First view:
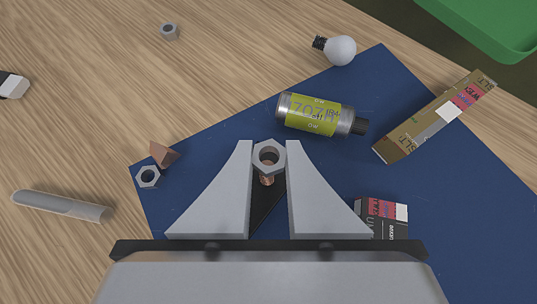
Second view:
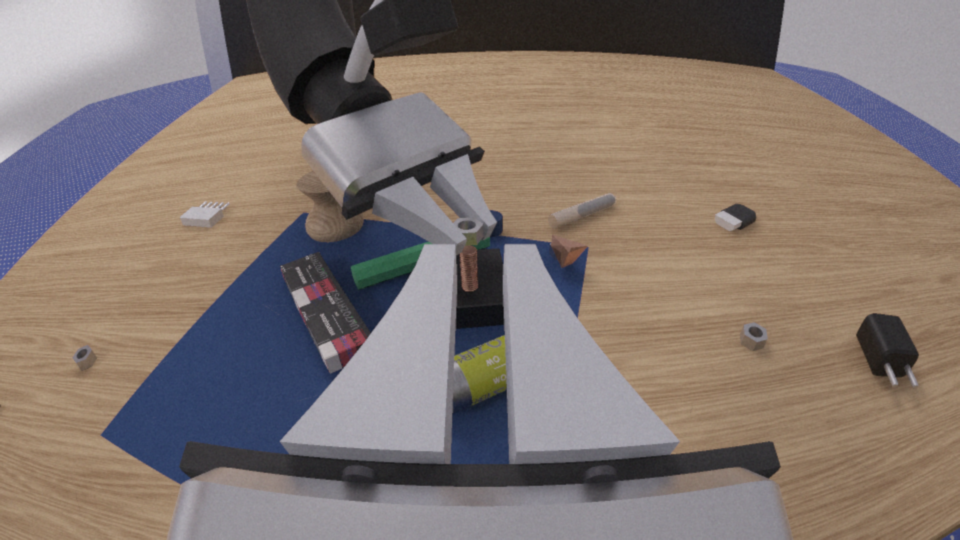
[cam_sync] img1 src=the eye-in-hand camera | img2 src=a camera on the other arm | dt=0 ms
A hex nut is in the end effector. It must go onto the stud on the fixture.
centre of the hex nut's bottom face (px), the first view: (269, 160)
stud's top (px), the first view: (266, 167)
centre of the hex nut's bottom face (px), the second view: (467, 237)
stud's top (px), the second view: (468, 249)
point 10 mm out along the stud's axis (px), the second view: (467, 235)
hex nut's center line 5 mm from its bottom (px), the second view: (467, 230)
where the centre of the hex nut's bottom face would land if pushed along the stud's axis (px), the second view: (467, 251)
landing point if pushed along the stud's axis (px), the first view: (269, 165)
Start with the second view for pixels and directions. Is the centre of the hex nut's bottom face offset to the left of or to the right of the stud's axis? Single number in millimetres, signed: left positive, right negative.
+0.2
